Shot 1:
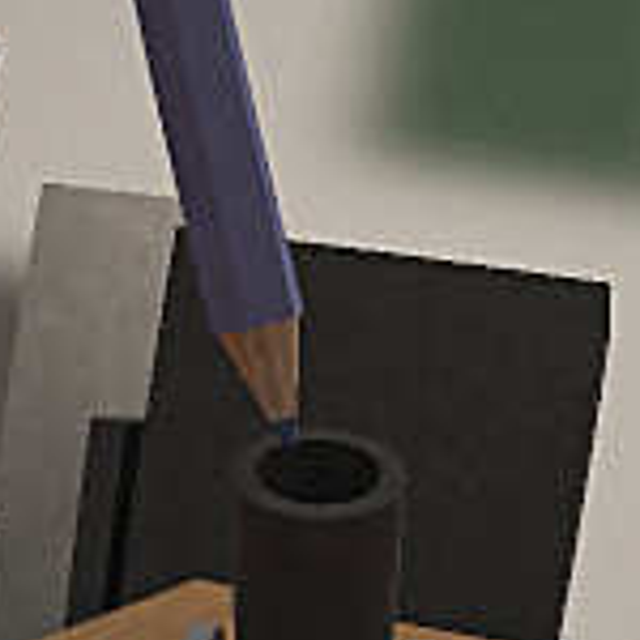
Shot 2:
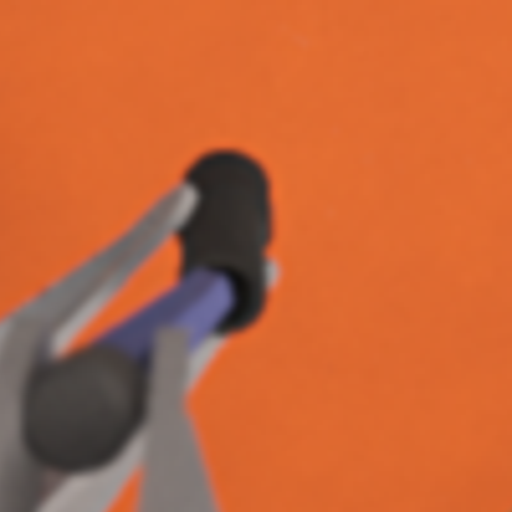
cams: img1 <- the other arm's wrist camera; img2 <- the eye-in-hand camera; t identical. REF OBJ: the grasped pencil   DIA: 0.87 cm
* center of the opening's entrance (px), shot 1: [318, 470]
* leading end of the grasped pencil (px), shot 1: [290, 447]
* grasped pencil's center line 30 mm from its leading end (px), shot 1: [209, 118]
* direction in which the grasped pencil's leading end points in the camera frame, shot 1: [0.23, 0.96, 0.15]
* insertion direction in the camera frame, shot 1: [-0.06, 0.92, 0.40]
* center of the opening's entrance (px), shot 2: [221, 296]
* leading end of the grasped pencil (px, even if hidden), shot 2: [211, 289]
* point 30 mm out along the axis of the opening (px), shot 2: [217, 385]
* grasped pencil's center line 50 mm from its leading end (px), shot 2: [180, 319]
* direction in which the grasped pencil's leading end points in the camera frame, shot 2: [0.07, 0.19, 0.98]
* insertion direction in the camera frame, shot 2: [0.02, -0.19, 0.98]
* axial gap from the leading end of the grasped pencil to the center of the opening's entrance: 1.9 mm
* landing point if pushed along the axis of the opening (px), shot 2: [211, 284]
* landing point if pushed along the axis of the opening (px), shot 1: [290, 465]
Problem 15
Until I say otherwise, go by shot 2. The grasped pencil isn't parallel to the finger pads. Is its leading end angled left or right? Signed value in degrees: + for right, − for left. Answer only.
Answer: +5
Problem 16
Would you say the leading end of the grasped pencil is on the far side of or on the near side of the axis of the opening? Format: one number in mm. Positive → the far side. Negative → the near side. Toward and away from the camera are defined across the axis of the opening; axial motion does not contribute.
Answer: -2.1
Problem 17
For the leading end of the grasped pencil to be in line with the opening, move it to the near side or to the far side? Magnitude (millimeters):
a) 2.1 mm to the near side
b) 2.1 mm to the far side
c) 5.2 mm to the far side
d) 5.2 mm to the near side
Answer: b
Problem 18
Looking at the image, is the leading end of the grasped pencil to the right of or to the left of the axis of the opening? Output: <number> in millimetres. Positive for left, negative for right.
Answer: +1.7
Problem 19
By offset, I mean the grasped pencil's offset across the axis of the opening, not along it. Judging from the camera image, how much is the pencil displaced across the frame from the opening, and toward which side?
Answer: 1.7 mm toward the left
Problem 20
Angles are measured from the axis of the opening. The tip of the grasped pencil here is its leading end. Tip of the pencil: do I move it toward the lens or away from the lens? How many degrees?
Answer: Toward the lens, 22°
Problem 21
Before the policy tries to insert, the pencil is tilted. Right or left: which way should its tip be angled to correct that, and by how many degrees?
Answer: Left, 4 degrees
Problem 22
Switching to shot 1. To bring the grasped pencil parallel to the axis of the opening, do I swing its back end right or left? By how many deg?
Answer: right, 16°
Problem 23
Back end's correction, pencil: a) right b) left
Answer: a
